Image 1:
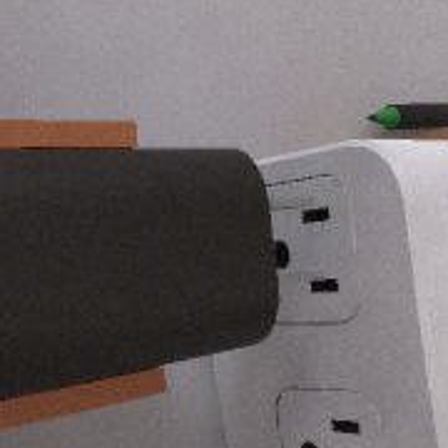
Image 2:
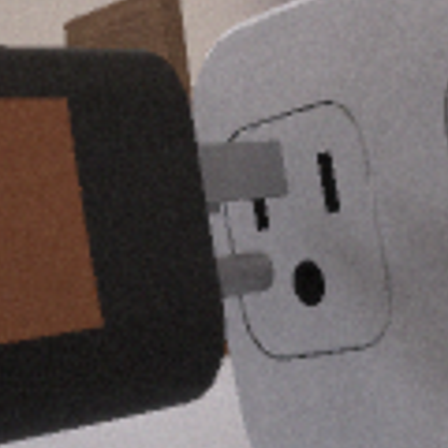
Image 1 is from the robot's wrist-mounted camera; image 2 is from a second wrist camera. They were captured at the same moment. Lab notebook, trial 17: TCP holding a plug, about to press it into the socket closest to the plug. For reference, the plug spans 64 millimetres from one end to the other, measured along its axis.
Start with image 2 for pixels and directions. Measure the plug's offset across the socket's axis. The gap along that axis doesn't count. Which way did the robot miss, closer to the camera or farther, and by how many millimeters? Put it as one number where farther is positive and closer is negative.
+2.6 mm
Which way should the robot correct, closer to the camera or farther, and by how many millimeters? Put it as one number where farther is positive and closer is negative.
-2.6 mm
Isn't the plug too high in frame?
Yes
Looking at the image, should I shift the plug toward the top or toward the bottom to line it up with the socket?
Shift it toward the bottom of the image.
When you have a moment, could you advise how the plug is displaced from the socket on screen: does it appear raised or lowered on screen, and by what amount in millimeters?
Raised, 2.1 mm
